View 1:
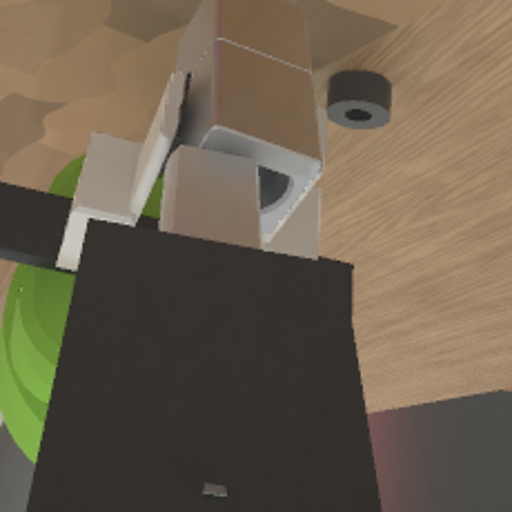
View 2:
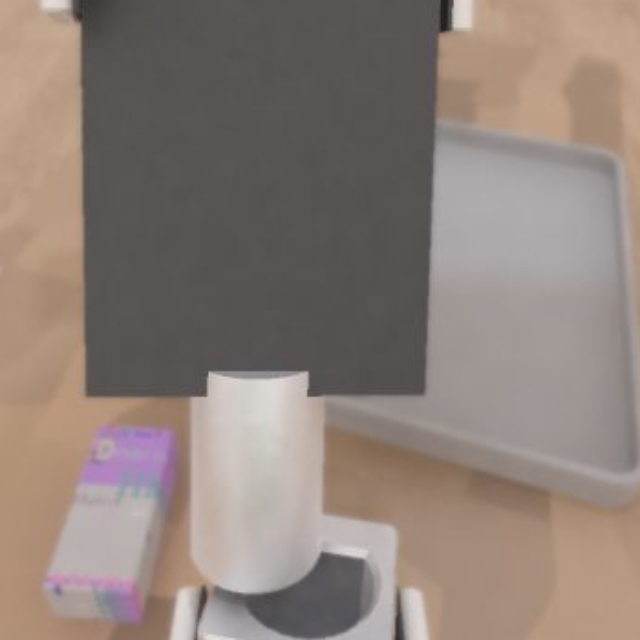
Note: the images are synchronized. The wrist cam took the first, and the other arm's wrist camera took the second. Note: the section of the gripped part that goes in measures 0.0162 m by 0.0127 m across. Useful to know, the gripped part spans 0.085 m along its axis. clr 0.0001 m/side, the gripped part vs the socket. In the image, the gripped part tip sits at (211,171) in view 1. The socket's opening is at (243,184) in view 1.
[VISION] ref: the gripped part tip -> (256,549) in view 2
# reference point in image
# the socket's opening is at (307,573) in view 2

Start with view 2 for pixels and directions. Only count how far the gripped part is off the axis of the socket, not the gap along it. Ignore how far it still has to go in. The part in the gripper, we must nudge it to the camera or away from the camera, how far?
To the camera, 2.5 mm.
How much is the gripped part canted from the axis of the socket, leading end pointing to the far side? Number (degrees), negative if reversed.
-7
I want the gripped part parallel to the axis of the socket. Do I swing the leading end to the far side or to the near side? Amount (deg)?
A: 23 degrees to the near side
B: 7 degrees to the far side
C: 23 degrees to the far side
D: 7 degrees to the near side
B
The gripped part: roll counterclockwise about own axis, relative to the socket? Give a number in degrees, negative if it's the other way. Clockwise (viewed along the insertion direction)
12
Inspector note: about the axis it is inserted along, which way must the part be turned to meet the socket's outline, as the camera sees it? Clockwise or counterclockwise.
clockwise
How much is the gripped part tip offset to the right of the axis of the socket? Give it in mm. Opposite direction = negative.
-6.4
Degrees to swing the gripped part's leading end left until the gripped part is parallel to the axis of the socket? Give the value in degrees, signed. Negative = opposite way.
2
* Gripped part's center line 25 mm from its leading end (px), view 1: (208,282)
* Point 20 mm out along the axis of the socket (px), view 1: (244,281)
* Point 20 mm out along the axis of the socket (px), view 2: (317,428)
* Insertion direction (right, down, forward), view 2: [-0.06, 0.97, 0.23]
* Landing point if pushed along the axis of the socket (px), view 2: (256,555)
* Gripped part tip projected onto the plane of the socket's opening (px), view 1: (211,167)
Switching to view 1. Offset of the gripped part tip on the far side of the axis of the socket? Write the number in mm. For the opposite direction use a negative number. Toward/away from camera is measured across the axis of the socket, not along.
-4.2
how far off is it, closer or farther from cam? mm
closer, 4.2 mm
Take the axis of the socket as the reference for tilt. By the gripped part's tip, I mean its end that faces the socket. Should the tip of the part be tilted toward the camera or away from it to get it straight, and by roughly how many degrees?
Toward the camera, 8°
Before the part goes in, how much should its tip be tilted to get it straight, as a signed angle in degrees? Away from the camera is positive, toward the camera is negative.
-8°
